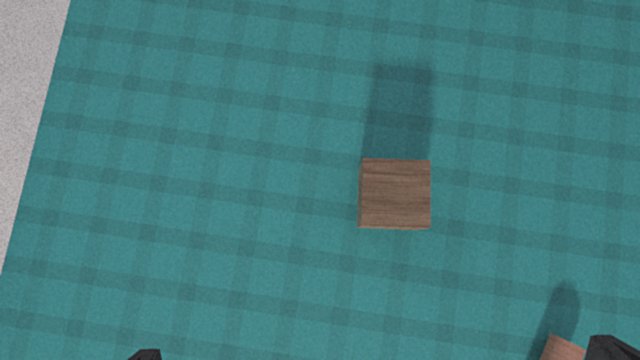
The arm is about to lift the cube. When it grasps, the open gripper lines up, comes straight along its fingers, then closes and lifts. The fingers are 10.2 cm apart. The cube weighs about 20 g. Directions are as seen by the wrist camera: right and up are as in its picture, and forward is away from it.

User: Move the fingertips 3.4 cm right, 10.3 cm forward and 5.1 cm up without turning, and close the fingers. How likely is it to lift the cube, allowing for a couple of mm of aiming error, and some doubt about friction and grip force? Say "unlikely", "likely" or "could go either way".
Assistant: likely

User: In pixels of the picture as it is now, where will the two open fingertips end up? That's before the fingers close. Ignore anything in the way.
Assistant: (311, 168) and (521, 160)

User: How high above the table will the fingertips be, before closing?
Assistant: 2.8 cm

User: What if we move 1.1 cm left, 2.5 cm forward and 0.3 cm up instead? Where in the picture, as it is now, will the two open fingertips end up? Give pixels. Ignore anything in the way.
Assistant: (158, 318) and (498, 307)
